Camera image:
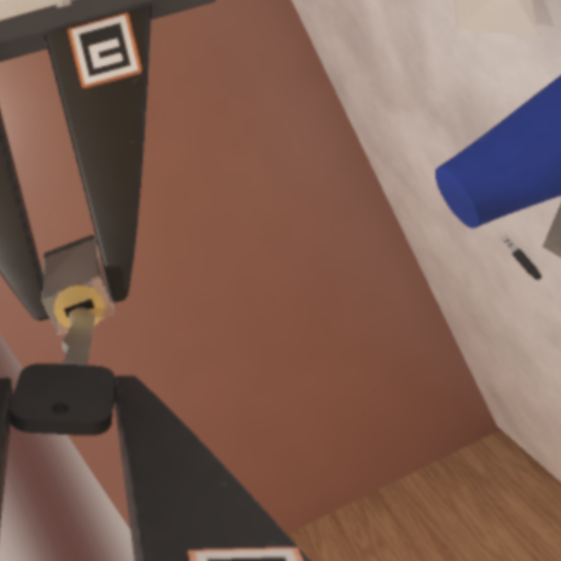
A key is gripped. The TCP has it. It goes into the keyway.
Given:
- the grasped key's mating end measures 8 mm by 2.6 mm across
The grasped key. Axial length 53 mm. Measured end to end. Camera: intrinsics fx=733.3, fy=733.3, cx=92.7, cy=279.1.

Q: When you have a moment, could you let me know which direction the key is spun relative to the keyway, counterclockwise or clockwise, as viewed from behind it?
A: Clockwise

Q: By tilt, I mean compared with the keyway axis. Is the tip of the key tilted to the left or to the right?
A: The tip is tilted to the right.

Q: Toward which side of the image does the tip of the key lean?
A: Right

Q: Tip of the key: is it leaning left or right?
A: Right.

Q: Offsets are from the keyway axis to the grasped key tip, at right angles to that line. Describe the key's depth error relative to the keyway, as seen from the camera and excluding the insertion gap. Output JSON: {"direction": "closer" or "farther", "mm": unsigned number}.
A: {"direction": "farther", "mm": 1}
